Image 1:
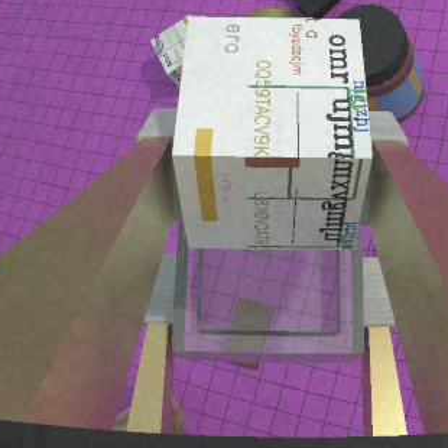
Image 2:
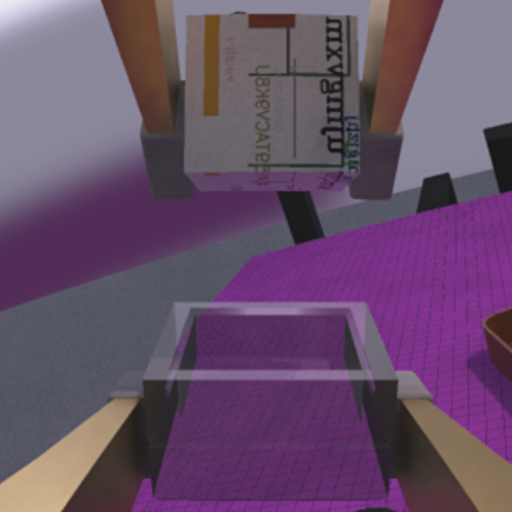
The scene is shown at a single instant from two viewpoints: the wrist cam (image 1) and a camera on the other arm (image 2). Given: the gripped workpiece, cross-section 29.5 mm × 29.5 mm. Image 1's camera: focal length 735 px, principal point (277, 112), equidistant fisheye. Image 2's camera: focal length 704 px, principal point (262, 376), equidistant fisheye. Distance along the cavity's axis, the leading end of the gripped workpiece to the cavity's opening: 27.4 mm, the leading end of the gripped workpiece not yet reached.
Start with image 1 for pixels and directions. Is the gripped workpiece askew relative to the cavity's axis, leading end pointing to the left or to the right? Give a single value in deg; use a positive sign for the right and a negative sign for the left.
0

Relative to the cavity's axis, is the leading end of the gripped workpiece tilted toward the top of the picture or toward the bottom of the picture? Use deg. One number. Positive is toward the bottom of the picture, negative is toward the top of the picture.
15

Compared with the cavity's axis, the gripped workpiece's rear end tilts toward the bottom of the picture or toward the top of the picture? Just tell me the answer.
up

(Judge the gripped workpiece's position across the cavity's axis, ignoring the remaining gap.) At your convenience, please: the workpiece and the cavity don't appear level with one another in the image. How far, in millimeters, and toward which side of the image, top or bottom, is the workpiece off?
Toward the top, 9.0 mm

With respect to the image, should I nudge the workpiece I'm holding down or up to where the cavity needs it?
down

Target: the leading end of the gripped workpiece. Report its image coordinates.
(271, 181)

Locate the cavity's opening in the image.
(269, 260)

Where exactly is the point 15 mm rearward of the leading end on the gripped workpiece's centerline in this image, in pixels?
(272, 132)

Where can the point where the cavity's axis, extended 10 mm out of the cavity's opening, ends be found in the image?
(269, 249)

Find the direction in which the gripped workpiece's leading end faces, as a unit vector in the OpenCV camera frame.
[-0.02, 0.63, 0.78]

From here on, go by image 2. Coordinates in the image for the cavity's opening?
(270, 335)

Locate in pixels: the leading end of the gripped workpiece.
(271, 182)

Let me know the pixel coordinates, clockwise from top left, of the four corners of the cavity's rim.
(195, 309), (345, 309), (364, 367), (176, 367)

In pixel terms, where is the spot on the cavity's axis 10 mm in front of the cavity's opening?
(270, 283)

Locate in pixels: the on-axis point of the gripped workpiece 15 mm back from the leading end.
(271, 105)

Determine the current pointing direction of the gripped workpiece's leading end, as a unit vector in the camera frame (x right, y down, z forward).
[0.00, 0.99, 0.15]

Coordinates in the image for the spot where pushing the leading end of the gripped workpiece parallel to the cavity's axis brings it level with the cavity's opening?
(271, 319)

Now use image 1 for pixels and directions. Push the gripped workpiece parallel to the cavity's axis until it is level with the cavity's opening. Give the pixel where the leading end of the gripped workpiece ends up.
(271, 221)
